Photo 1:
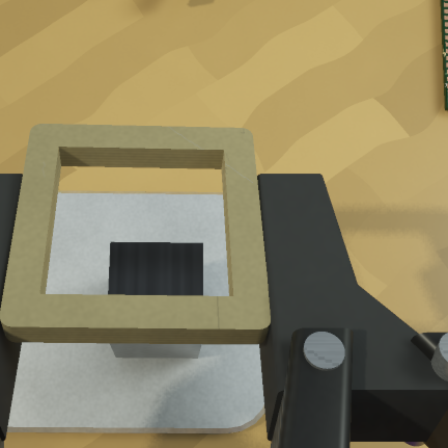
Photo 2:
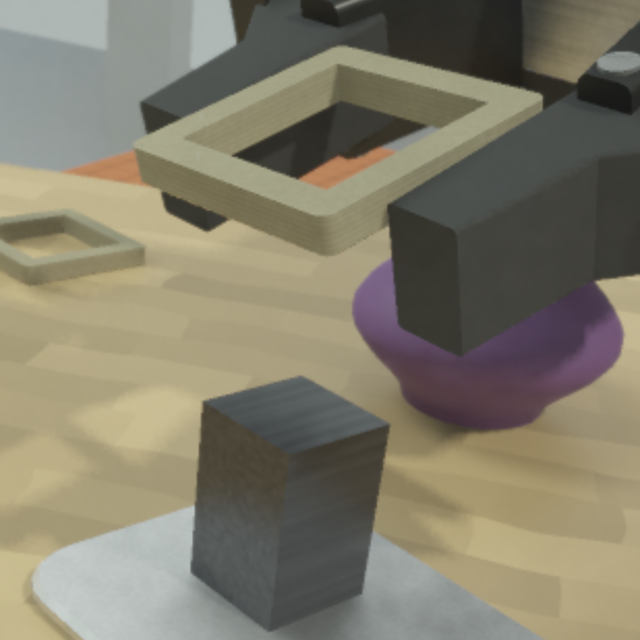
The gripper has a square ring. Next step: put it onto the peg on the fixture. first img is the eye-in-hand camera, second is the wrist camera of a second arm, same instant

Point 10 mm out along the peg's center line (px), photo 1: [154, 274]
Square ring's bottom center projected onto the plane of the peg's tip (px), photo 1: [145, 287]
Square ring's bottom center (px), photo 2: [336, 160]
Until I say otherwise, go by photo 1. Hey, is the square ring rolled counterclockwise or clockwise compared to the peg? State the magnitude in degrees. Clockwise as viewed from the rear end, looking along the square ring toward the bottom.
0°
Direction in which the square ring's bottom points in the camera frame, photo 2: [0.15, 0.72, 0.68]
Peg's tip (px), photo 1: [155, 288]
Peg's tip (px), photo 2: [296, 412]
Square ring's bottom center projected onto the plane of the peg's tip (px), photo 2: [305, 417]
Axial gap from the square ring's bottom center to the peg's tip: 31.6 mm
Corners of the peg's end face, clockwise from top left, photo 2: [202, 400], [301, 375], [390, 423], [289, 454]
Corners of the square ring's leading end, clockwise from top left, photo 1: [34, 143], [248, 147], [267, 346], [3, 343]
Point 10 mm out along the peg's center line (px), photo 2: [304, 337]
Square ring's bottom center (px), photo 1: [139, 234]
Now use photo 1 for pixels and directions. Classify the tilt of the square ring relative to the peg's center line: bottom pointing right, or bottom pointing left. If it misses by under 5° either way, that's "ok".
ok
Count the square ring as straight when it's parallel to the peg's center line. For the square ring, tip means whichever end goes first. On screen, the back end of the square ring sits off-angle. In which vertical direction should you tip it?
Down
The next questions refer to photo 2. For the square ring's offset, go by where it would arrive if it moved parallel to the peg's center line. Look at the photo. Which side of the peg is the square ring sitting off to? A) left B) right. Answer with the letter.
B
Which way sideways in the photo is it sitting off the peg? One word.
right
